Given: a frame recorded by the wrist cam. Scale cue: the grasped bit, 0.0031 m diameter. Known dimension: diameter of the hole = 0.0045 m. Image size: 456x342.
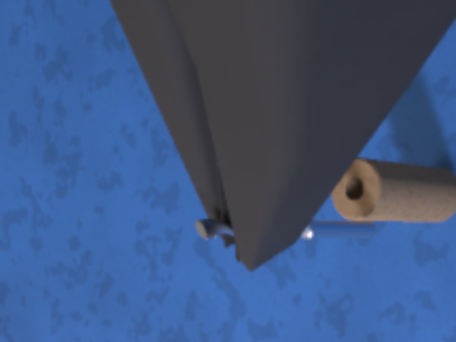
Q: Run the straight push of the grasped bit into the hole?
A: No. Move the grasped bit 0.73 cm toward the top of the picture and 0.52 cm to the far side. Then guide it straight in.

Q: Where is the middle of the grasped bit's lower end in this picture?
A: (369,229)

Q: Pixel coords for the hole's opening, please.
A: (354,189)

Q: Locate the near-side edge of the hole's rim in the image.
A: (364,189)

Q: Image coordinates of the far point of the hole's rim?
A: (345,188)

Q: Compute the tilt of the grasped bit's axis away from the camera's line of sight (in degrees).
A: 31 degrees

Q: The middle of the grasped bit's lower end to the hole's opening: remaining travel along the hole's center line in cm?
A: 0.15 cm

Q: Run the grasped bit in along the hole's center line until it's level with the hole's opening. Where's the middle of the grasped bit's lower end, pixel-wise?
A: (373,229)
